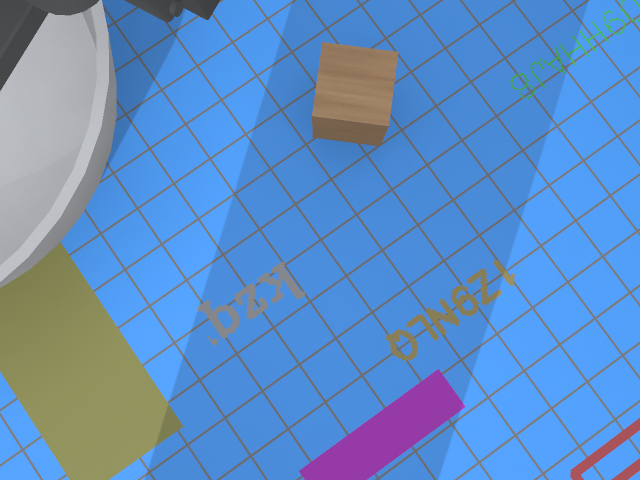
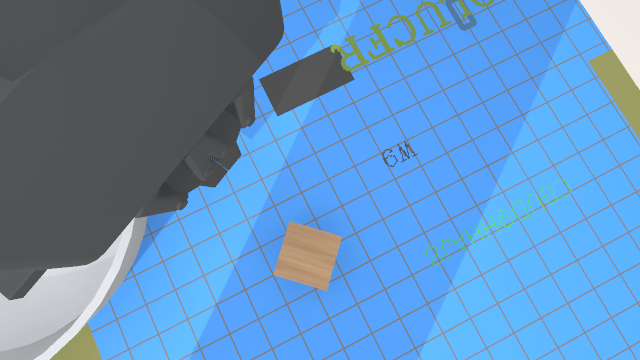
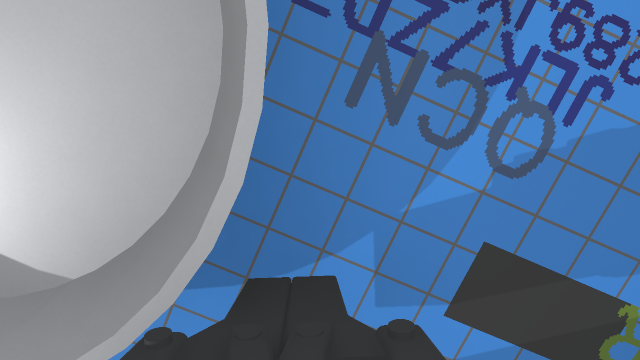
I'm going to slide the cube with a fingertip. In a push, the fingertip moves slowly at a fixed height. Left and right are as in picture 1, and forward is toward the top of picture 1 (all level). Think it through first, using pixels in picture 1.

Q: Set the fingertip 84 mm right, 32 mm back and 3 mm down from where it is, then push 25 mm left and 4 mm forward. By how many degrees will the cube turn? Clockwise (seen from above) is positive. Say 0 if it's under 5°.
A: Center of mass: [353, 97]
Path: [455, 80] to [376, 67]
Looking along the push, its line passes 10 mm right of the center of mass.
Pushing on the right turns it counterclockwise.
Answer: -37
